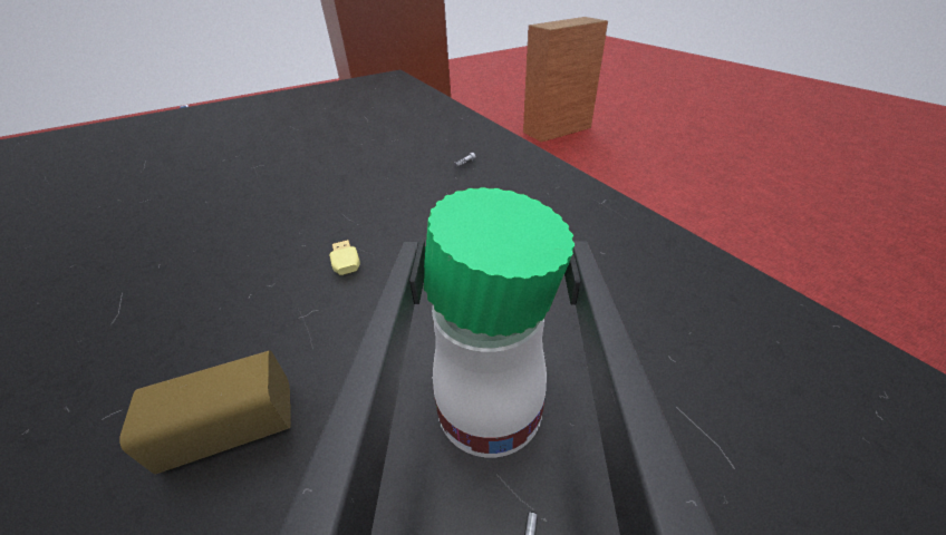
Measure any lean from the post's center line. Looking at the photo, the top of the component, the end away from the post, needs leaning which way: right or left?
left
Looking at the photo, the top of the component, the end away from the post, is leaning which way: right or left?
right
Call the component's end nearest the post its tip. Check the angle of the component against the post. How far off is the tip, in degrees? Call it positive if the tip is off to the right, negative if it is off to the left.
-10.5°
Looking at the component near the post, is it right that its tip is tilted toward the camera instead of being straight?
No
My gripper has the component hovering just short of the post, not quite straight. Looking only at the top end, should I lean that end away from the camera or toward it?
Away from the camera.
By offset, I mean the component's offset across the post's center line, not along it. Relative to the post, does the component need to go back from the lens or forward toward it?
Forward toward the lens, 1.7 mm.
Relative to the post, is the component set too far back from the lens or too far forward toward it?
Too far back from the lens, 1.7 mm.
